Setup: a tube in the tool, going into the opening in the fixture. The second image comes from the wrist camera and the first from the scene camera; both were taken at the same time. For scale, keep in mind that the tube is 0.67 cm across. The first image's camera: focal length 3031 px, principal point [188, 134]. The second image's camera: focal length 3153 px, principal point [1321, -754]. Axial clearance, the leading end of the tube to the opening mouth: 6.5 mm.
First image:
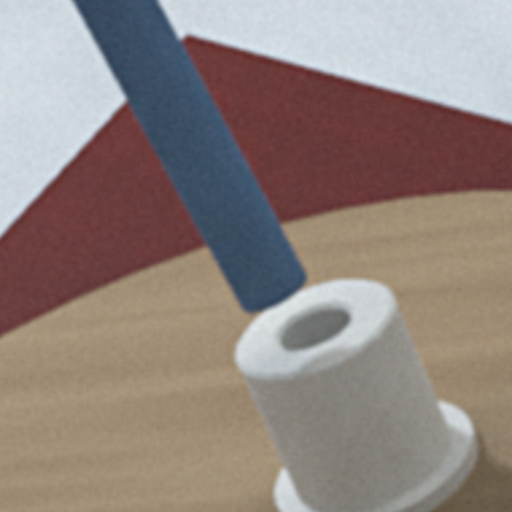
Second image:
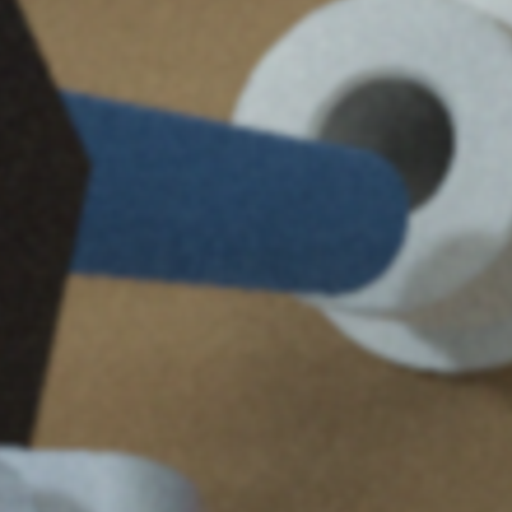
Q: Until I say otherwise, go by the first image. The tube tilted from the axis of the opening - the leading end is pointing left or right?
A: Right
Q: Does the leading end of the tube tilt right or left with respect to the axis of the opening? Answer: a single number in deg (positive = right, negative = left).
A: 5
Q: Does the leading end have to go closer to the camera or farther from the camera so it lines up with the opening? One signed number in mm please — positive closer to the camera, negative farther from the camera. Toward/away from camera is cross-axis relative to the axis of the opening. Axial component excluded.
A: -3
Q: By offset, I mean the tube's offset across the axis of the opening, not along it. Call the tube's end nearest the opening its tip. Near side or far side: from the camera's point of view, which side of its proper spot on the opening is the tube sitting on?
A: Near side
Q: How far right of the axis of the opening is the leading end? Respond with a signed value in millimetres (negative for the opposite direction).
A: -2
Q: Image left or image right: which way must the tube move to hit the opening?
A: Image right
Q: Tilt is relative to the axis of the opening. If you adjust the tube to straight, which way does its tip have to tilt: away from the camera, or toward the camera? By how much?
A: Away from the camera, 2 degrees
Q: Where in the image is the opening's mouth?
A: [313, 325]
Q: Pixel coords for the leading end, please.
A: [274, 291]
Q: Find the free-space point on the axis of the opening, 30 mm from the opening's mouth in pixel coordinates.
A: [192, 45]
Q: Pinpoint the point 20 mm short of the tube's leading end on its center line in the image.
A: [173, 106]
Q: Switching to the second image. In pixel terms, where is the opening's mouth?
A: [382, 148]
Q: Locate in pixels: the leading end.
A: [340, 221]
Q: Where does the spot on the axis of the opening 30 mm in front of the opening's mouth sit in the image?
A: [163, 78]
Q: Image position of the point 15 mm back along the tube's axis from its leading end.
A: [200, 201]
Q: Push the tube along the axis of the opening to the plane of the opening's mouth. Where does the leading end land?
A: [382, 231]
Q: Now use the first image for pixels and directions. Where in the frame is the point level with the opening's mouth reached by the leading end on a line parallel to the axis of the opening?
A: [300, 350]
